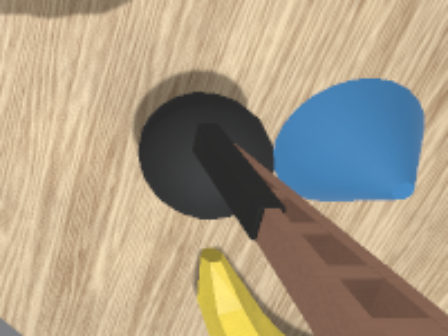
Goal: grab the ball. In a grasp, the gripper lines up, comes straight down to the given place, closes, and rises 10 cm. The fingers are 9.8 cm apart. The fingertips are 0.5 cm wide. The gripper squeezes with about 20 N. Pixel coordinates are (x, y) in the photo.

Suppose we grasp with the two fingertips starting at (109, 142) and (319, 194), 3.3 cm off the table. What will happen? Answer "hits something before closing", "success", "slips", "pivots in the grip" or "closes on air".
success
